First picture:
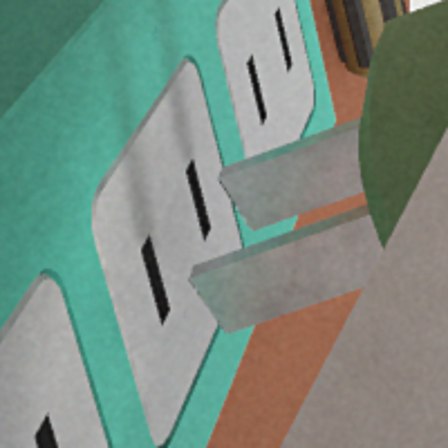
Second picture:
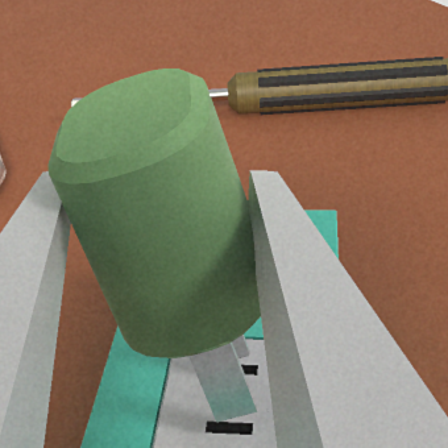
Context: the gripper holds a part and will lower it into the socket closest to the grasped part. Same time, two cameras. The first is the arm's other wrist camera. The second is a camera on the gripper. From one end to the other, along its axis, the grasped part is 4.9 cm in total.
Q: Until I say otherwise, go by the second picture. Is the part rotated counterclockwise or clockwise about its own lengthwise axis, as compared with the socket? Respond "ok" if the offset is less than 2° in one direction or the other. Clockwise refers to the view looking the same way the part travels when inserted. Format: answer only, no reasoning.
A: counterclockwise

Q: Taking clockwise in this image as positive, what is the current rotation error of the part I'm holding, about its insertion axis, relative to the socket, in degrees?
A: -9°

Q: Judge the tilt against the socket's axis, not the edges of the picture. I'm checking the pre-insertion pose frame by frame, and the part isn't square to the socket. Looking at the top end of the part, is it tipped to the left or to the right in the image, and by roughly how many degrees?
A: To the left, about 13°

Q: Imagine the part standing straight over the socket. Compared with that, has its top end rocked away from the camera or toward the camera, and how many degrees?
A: Away from the camera, 2 degrees.

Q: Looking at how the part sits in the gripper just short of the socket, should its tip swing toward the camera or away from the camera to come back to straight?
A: Its tip should swing 2° away from the camera.

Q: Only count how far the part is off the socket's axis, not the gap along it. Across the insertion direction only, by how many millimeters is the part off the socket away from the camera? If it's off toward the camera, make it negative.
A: -1.6 mm
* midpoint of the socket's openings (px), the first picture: [178, 238]
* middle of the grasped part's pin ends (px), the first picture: [220, 248]
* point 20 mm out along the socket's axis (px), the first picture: [411, 209]
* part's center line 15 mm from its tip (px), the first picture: [384, 190]
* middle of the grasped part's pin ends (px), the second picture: [234, 385]
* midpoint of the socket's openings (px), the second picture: [232, 397]
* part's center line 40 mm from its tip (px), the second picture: [147, 169]
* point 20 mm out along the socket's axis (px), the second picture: [224, 296]
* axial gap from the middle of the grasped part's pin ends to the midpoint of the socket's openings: 0.0039 m
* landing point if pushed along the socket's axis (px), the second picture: [235, 404]
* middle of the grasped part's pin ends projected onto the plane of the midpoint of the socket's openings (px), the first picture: [174, 254]

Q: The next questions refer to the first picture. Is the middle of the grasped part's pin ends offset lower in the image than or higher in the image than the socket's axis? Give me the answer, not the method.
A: lower
